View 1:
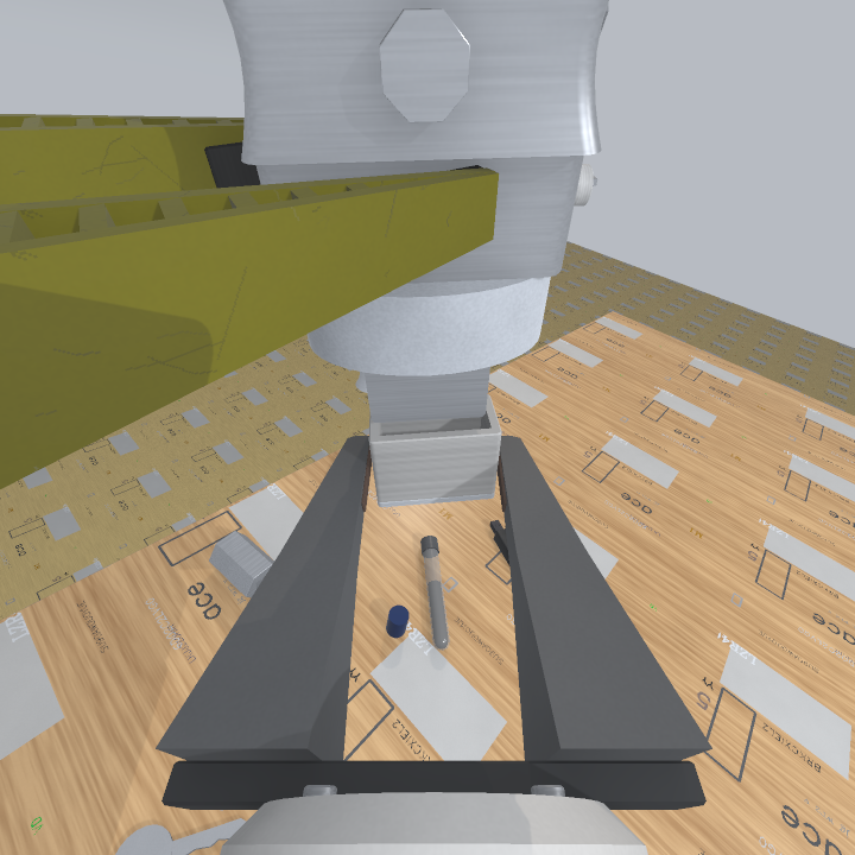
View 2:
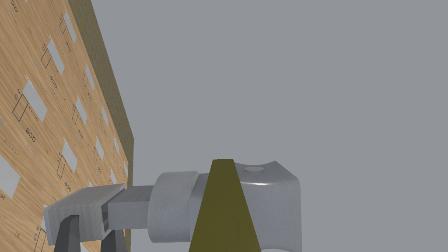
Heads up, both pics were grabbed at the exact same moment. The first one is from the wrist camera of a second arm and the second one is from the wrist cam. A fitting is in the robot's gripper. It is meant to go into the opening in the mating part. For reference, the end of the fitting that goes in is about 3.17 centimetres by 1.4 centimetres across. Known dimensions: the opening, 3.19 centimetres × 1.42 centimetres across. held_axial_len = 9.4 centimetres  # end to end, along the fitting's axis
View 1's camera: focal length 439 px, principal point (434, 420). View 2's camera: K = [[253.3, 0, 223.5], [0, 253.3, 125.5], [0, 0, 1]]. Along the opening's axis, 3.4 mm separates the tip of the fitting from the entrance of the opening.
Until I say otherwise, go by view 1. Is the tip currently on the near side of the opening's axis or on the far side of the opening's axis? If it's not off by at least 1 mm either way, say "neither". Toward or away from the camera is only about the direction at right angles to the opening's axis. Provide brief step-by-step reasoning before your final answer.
View 1: tip at (427, 404), opening at (433, 416)
View 2: tip at (120, 205), opening at (115, 208)
Let g be the gap along the axis, d the offset away from view 1's camera, and s the offset to the right in view 1
s ≈ -1.6 mm
In view 1 it looks 3.5 mm out along the axis: 0.78 g + 0.63 d + 0.01 s = 3.5
In view 2 it looks -1.0 mm across the axis (down is positive): -0.97 d - 0.24 s = -1.0
Solving: g = 3.4 mm, d = 1.4 mm
So: far side

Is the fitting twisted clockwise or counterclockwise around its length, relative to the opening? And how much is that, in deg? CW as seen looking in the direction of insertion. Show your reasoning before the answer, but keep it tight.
Across its tip, its midline runs from (375, 407) to (478, 401)
Matched to the opening, that would run from (375, 407) to (478, 400)
So it's rolled about 1° clockwise
So: clockwise, 1°

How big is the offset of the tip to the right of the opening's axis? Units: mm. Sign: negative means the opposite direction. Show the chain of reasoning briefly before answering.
Tip at (427, 404), opening at (433, 416)
Gap along the axis ≈ 3.4 mm
Pushed straight in, it lands at (427, 413)
Its miss has a component of 5.4 px left
Scale that way ≈ 3.4 px/mm
Offset = 5.4 / 3.4 = 1.6 mm
So: -1.6

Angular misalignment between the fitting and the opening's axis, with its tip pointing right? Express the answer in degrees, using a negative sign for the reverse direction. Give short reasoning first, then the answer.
Tip at (427, 404)
50 mm back along its center line: (422, 227)
If it were straight, that would be at (423, 221)
The difference has a component of 0.5 px left
At about 4.66 px/mm, that's 0.5 / 4.66 = 0.1 mm
Its rear end leans asin(0.1 / 50) = 0° that way
So: 0

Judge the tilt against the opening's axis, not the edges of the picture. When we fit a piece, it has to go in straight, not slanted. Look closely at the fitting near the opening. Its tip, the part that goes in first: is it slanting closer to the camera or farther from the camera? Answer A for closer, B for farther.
B

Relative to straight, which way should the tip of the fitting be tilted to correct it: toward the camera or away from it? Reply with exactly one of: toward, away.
toward

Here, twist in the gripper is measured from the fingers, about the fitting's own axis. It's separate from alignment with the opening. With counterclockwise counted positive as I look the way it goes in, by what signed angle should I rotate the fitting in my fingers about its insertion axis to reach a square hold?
26°

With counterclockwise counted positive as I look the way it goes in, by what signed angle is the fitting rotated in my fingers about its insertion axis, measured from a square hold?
-26°
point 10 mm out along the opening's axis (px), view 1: (432, 388)
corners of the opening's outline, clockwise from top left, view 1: (378, 404), (482, 398), (491, 428), (378, 436)
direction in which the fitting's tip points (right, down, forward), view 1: [0.01, 0.72, 0.69]
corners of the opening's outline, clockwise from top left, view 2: (100, 206), (124, 187), (127, 209), (104, 233)
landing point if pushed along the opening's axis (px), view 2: (114, 206)
